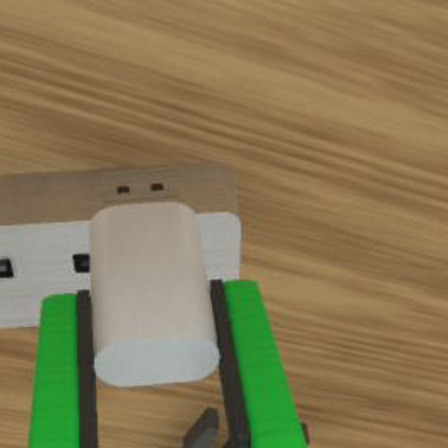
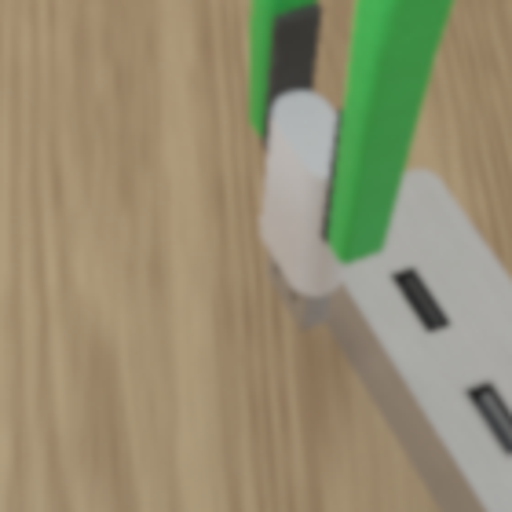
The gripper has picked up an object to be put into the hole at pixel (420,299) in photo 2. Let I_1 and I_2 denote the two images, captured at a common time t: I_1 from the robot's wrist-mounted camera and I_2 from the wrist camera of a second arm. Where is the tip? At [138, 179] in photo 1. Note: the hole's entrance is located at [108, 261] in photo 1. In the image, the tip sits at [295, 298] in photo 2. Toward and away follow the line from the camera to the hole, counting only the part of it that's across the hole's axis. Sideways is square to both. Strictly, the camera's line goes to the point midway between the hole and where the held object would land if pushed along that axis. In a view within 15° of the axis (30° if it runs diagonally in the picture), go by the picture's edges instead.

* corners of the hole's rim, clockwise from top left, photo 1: [71, 254], [141, 249], [143, 268], [75, 273]
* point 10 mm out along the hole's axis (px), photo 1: [109, 303]
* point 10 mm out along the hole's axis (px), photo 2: [434, 263]
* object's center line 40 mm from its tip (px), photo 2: [315, 140]
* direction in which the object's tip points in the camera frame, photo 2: [0.03, 0.66, 0.75]
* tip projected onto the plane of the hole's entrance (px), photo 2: [294, 302]
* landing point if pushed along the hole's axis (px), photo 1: [138, 174]
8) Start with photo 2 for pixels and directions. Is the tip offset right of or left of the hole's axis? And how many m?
left, 0.0186 m
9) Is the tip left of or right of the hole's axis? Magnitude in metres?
left, 0.0186 m
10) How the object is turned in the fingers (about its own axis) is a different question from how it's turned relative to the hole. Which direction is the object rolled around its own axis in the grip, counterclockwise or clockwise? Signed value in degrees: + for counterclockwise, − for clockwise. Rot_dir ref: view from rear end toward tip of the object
0
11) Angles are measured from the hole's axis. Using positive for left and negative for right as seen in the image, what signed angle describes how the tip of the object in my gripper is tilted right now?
-5°
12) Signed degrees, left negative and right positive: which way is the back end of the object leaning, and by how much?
-5°
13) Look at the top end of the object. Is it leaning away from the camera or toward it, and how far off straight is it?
Toward the camera, 3 degrees
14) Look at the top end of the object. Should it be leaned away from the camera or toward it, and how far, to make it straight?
Away from the camera, 3 degrees
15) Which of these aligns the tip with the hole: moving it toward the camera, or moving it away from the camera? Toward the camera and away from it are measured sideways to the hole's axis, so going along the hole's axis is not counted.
away
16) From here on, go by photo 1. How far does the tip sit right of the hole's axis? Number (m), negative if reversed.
+0.0057
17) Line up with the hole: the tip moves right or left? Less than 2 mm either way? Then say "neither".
left
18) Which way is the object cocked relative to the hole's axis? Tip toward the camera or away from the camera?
away
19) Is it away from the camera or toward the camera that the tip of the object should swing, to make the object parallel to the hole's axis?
toward
